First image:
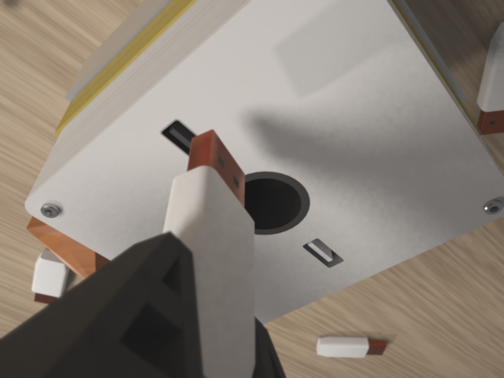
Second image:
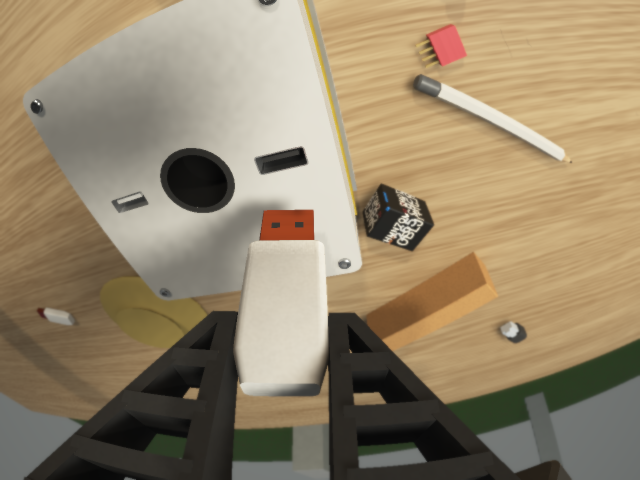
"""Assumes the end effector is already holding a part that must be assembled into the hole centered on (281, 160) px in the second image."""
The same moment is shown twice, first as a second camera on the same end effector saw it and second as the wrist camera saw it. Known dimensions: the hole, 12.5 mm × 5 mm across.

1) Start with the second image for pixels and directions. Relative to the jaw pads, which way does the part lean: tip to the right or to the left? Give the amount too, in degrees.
left, 1°

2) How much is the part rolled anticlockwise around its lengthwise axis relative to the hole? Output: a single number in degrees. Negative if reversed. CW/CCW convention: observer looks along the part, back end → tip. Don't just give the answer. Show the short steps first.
Across its tip, its midline runs from (264, 216) to (313, 216)
Matched to the hole, that would run from (265, 221) to (313, 211)
So it's rolled about 14° clockwise
Answer: -14

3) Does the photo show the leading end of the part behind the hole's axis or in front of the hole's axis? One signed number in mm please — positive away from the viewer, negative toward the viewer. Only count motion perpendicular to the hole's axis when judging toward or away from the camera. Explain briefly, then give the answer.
The second image: tip at (288, 216), hole at (281, 160)
The first image: tip at (219, 156), hole at (190, 144)
Let g be the gap along the axis, d the offset away from the second image's camera, and s the offset to the right in the second image
s ≈ 3.4 mm
In the second image it looks 13.0 mm out along the axis: 0.51 g + 0.86 d - 0.03 s = 13.0
In the first image it looks 1.3 mm out along the axis: 0.62 g - 0.41 d - 0.67 s = 1.3
Solving: g = 11.4 mm, d = 8.5 mm
Answer: 8.5

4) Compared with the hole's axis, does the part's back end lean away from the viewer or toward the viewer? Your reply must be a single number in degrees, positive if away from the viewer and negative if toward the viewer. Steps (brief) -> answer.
If it were straight, the part would be seen about 40° from end-on
It's seen about 40° from end-on
Its back end leans 40 - 40 = 0°
Answer: 0

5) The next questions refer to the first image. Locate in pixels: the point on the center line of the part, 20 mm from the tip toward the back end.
(212, 238)

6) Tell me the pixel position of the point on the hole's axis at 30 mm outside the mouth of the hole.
(172, 257)

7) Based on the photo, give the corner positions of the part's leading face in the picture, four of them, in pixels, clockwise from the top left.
(191, 137), (213, 127), (245, 174), (224, 182)

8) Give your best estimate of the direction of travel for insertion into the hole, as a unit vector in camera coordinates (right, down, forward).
[0.00, -0.69, 0.73]

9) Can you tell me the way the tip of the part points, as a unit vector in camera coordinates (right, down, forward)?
[0.00, -0.68, 0.74]

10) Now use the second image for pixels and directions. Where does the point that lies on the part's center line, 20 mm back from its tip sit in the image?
(285, 280)

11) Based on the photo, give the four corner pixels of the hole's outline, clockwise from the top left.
(254, 158), (302, 146), (307, 163), (261, 174)

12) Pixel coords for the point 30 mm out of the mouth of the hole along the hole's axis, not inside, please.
(269, 243)

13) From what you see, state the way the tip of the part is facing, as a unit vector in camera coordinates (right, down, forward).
[-0.02, -0.70, 0.71]

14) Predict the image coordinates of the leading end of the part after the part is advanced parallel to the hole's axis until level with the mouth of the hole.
(291, 189)

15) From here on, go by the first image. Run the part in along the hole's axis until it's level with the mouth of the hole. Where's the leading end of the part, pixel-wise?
(222, 120)
